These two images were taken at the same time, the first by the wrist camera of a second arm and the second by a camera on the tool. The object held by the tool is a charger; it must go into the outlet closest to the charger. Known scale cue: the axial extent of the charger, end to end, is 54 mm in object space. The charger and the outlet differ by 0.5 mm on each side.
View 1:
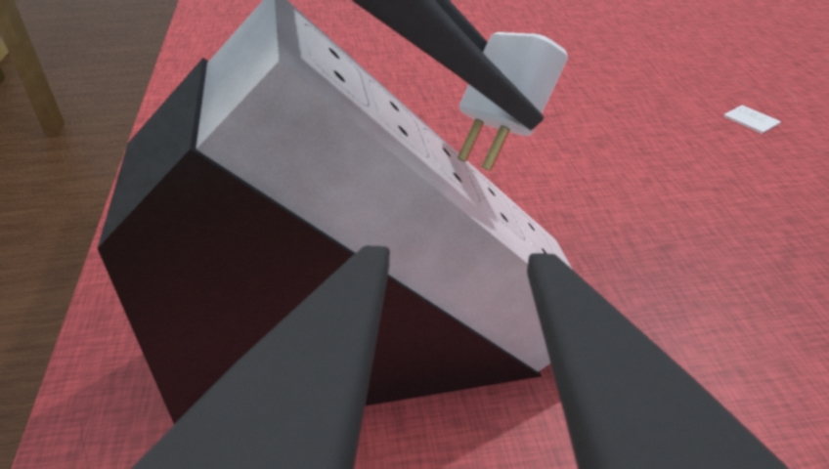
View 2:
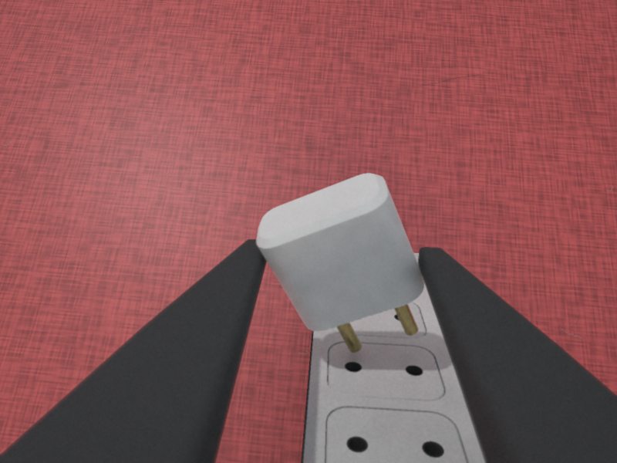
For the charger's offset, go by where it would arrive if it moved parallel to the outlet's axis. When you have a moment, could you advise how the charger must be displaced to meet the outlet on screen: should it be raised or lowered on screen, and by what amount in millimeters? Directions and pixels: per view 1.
Raised, 6.0 mm
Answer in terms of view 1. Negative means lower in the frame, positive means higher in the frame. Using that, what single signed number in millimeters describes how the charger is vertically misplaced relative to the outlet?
-6.0 mm
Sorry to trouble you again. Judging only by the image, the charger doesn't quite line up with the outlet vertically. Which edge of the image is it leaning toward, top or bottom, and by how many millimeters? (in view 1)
Bottom, 6.0 mm
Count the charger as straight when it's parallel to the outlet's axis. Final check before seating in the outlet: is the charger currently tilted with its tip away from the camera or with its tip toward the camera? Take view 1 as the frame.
It is tilted with its tip 14° toward the camera.
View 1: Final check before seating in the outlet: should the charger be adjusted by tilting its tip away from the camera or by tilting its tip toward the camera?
It should be adjusted by tilting its tip 14° away from the camera.
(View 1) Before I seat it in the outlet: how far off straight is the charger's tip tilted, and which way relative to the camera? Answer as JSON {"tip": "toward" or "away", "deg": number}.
{"tip": "toward", "deg": 14}
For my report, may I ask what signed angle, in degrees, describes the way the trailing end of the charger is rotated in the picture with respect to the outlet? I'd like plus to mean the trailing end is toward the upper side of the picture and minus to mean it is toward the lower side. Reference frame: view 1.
+25°
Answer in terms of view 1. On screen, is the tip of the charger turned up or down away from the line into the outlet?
down
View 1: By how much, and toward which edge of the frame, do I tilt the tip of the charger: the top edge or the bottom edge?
25° toward the top edge
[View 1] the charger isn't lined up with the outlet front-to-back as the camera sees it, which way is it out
back, away from the camera
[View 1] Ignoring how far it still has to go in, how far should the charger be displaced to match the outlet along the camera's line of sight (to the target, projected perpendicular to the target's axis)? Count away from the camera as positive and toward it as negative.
-4.0 mm
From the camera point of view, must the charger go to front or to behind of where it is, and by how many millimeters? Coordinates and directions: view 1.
To front, 4.0 mm
